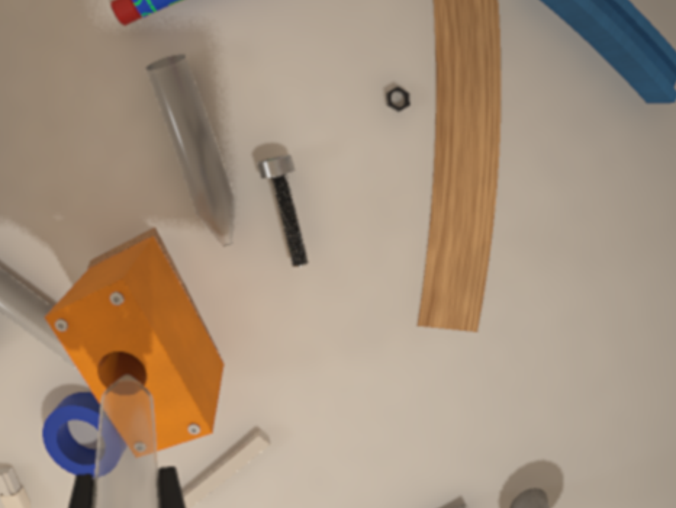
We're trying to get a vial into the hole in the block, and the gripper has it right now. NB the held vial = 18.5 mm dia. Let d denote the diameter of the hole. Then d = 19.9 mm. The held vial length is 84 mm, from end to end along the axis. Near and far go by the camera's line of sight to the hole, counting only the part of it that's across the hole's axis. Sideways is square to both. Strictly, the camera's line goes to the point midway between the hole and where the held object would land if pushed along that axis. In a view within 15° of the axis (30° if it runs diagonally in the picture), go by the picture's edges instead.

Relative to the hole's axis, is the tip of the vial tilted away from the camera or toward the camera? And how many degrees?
7 degrees away
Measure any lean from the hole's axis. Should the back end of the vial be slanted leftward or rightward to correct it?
It should be slanted leftward.
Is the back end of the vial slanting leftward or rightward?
It slants rightward.
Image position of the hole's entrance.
[121, 373]
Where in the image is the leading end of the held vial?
[127, 380]
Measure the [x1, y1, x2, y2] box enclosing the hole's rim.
[97, 351, 147, 395]
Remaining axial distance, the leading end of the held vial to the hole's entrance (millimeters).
4 mm
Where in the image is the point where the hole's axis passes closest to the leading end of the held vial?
[119, 379]
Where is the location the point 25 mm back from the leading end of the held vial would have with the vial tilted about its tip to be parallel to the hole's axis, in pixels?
[109, 417]
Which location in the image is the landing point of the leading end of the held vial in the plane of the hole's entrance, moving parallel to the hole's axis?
[129, 374]
